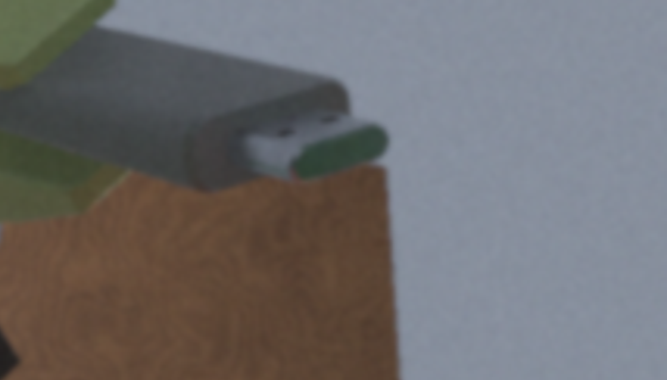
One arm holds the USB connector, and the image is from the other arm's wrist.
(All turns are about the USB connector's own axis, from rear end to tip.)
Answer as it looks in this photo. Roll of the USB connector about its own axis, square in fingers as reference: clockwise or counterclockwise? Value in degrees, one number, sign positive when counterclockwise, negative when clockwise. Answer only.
-25
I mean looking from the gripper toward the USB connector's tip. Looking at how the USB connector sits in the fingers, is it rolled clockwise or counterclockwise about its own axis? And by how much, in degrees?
counterclockwise, 25 degrees
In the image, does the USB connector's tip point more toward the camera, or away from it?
toward
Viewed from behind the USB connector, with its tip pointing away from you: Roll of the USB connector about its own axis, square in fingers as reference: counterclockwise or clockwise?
counterclockwise
